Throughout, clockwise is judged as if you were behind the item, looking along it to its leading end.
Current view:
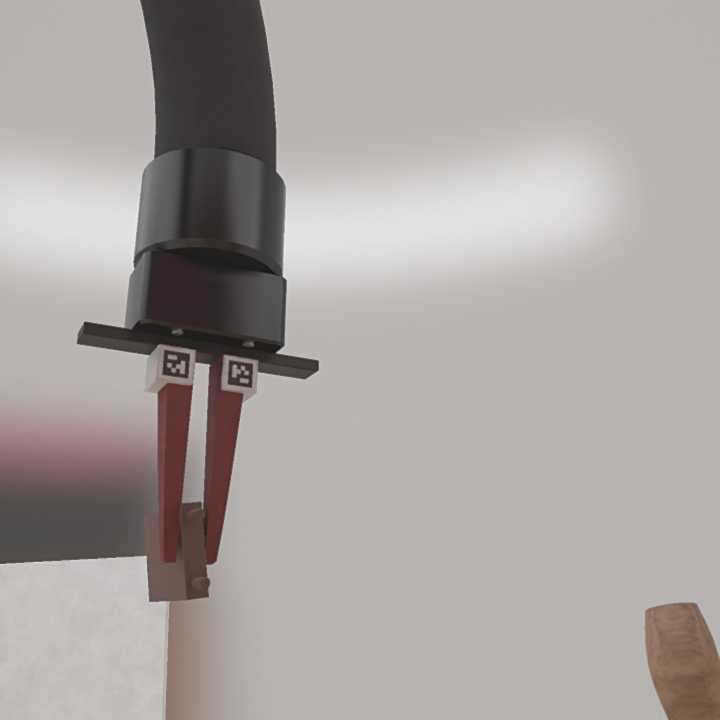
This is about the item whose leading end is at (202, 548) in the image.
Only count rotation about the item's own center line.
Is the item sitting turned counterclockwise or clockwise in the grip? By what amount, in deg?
9° clockwise
